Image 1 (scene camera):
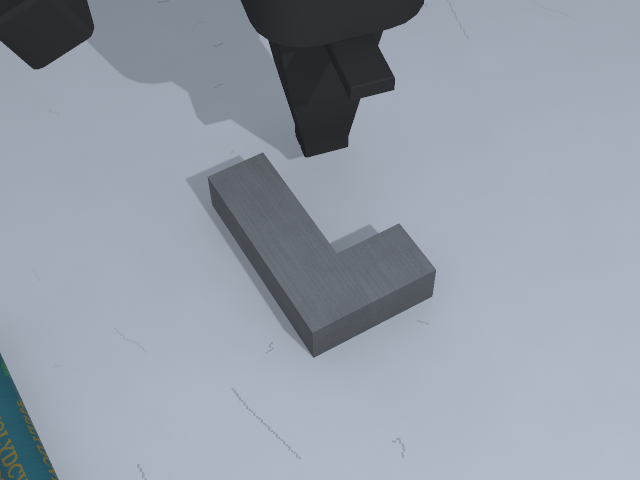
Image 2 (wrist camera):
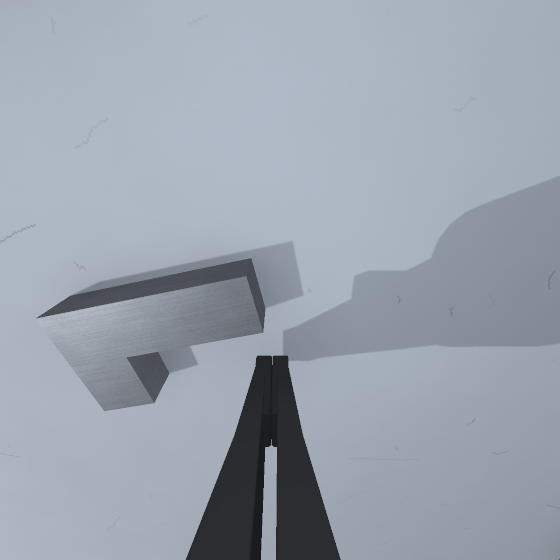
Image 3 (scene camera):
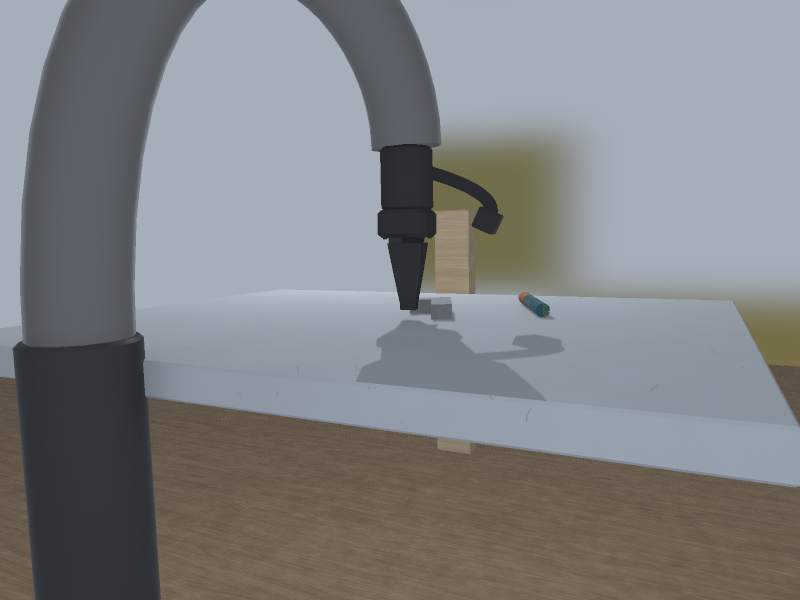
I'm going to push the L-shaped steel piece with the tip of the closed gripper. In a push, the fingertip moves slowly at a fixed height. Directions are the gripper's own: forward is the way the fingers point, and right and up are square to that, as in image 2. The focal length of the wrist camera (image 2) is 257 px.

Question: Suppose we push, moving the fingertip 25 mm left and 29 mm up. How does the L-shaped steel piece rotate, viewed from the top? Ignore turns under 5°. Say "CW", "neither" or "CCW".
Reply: CCW
